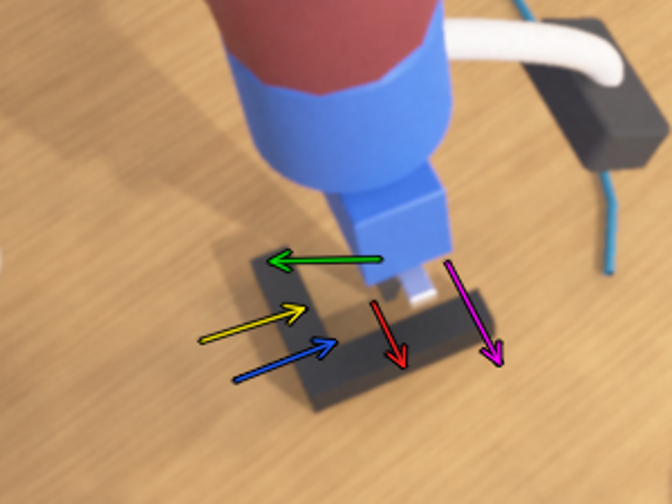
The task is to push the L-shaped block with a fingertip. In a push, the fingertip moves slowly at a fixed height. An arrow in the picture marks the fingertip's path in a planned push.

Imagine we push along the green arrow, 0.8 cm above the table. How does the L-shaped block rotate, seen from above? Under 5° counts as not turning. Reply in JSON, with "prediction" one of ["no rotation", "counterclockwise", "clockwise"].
{"prediction": "counterclockwise"}

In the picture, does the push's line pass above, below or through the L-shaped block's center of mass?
Above it

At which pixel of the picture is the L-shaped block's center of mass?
(355, 334)

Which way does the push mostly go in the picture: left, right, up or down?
left

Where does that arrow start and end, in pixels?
From (379, 259) to (271, 261)
